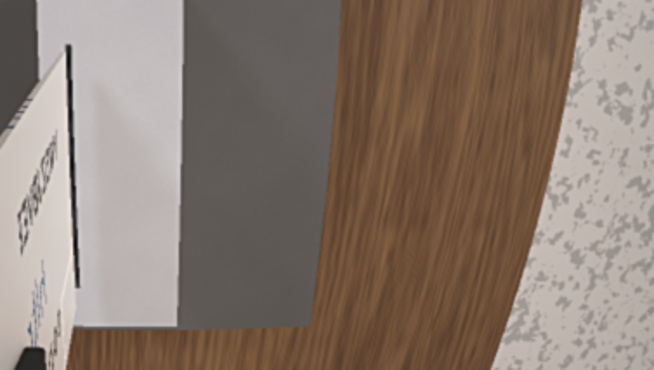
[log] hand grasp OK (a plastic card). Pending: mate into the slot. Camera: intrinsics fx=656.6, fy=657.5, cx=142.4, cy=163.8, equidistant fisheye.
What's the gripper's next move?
It's lined up and straight, so push it straight in.

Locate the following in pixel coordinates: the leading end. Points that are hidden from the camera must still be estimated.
[68, 188]

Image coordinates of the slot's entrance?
[72, 174]

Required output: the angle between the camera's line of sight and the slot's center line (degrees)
21 deg

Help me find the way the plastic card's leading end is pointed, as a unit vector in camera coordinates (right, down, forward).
[0.00, -0.33, 0.94]

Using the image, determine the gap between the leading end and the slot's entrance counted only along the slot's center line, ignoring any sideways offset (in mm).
8.3 mm

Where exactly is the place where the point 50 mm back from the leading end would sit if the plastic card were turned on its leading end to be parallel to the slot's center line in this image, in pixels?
[27, 332]

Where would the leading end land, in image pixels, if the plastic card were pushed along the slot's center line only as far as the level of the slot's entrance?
[72, 174]
